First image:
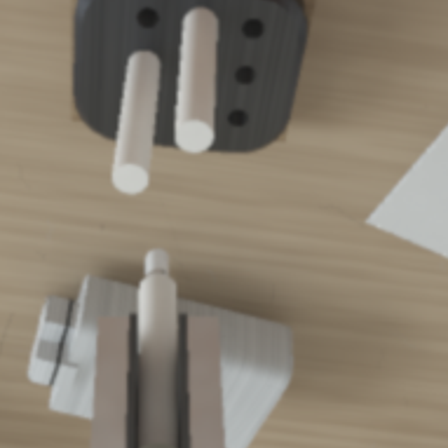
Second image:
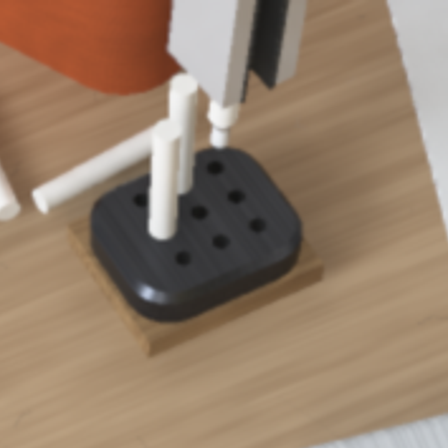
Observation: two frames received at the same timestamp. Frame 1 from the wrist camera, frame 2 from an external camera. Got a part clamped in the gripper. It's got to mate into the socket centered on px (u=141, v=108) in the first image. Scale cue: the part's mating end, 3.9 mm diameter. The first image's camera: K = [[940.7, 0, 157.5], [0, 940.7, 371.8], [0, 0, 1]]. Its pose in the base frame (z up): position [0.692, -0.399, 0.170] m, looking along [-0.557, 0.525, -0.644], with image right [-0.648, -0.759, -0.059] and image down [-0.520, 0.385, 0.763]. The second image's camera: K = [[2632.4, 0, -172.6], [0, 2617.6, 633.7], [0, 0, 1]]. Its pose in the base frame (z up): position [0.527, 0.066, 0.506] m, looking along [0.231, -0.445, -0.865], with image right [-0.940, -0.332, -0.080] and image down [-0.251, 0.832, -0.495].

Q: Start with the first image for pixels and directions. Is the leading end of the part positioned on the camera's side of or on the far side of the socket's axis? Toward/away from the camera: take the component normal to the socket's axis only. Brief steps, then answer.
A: The first image: tip at (158,256), socket at (141,108)
The second image: tip at (219,141), socket at (183,258)
Let g be the gap along the axis, d the offset away from the first image's camera, and s the offset to the right in the first image
s ≈ 6.1 mm
In the first image it looks 25.1 mm out along the axis: 0.57 g + 0.82 d - 0.02 s = 25.1
In the second image it looks 26.4 mm out along the axis: 0.61 g - 0.67 d + 0.41 s = 26.4
Solving: g = 41.4 mm, d = 2.0 mm
So: far side
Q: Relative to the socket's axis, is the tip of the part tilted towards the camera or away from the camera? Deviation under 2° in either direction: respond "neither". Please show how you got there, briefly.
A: Tip at (158,256)
30 mm back along its center line: (158,384)
If it were straight, that would be at (147,384)
The difference has a component of 0.8 px towards the camera
At about 3.96 px/mm, that's 0.8 / 3.96 = 0.2 mm
Its rear end leans asin(0.2 / 30) = 0° that way
So: neither
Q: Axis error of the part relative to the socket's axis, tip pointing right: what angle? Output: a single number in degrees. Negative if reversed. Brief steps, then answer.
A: Tip at (158,256)
30 mm back along its center line: (158,384)
If it were straight, that would be at (147,384)
The difference has a component of 11.0 px right
At about 6.25 px/mm, that's 11.0 / 6.25 = 1.8 mm
Its rear end leans asin(1.8 / 30) = 3° that way, so its tip points left
So: -3
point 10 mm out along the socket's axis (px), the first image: (137,137)
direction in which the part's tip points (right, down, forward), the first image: [0.00, -0.76, 0.65]
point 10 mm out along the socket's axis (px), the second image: (185,231)
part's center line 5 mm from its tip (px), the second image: (221,125)
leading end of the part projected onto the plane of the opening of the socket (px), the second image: (211,255)
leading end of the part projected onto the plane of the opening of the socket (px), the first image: (169,121)
